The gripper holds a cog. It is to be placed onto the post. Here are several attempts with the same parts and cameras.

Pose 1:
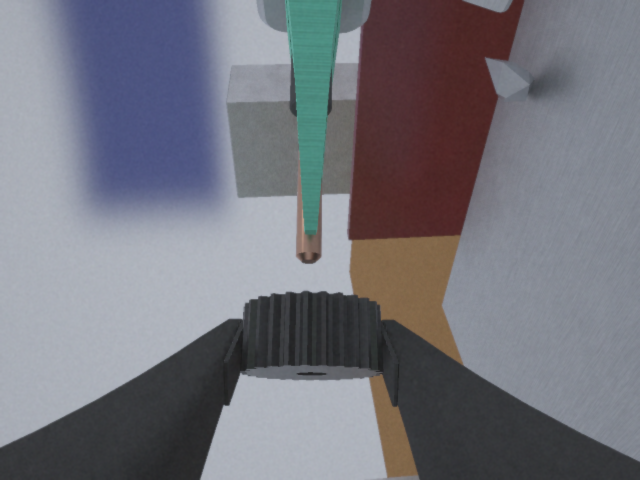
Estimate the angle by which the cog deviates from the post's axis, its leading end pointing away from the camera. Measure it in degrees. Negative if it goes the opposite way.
0
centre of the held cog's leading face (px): (312, 308)
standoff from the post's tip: 10.5 mm

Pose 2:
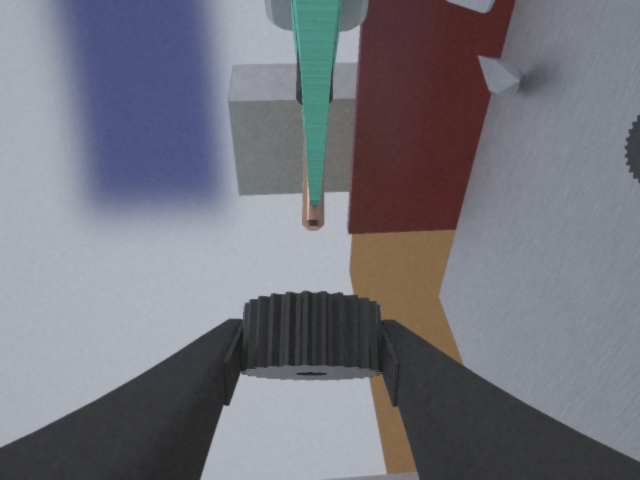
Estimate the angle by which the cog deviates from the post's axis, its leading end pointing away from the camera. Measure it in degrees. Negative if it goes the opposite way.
0
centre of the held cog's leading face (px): (312, 308)
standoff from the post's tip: 28.8 mm

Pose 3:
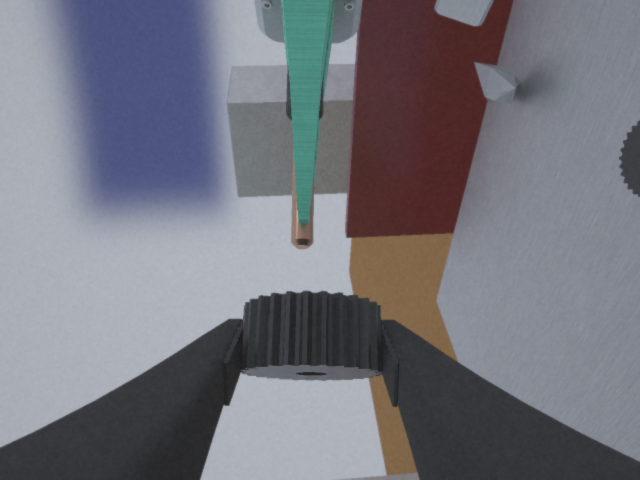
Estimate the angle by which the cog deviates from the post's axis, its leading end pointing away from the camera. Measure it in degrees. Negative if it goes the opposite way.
0
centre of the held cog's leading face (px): (312, 308)
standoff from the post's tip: 22.3 mm

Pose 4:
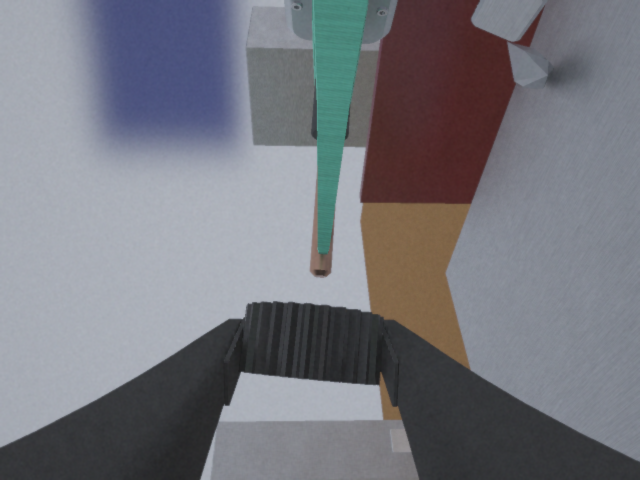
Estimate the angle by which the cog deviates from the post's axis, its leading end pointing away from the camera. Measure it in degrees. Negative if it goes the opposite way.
0
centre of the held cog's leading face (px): (315, 312)
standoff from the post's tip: 14.2 mm

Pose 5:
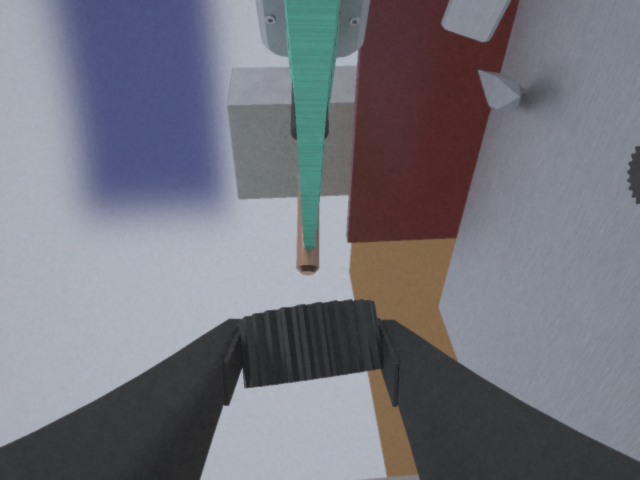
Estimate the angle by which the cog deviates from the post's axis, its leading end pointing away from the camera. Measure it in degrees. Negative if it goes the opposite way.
-6
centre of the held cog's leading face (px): (306, 312)
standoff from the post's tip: 13.9 mm

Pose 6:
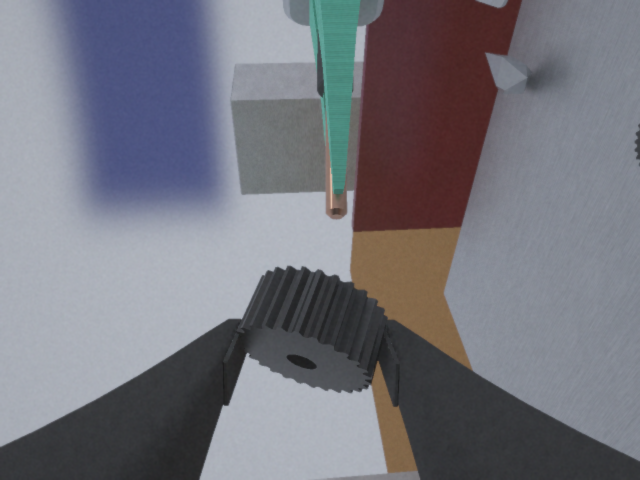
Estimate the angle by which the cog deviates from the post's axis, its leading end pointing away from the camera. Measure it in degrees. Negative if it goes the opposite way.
13
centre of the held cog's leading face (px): (322, 304)
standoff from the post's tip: 32.2 mm

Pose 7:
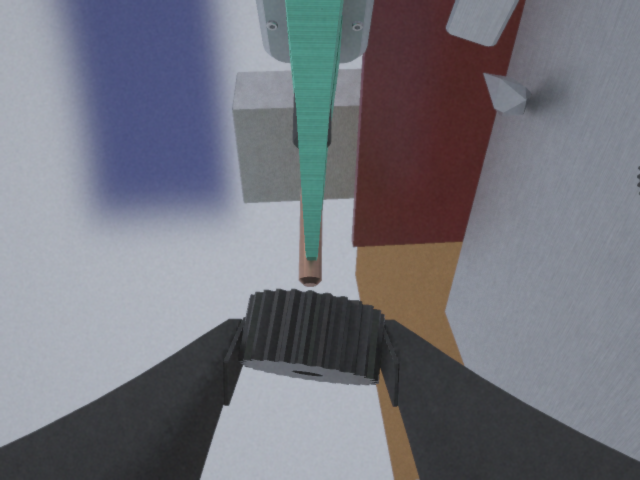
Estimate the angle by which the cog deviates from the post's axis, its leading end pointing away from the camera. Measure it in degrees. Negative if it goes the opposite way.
0
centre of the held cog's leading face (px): (316, 309)
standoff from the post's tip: 7.8 mm

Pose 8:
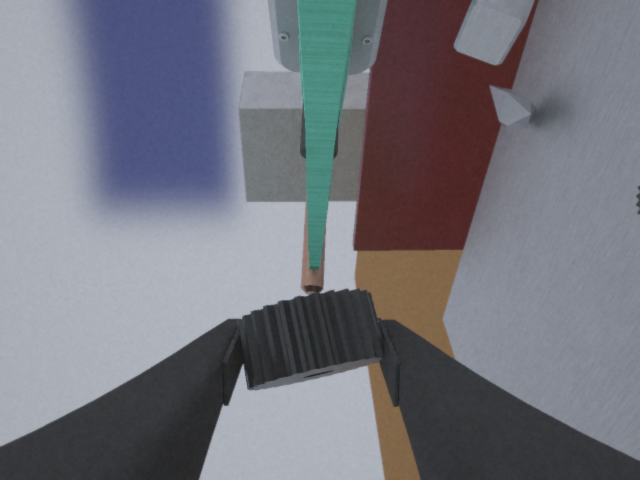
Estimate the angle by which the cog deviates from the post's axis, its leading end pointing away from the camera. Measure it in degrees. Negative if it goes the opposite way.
-2
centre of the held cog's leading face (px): (304, 310)
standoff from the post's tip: 7.1 mm
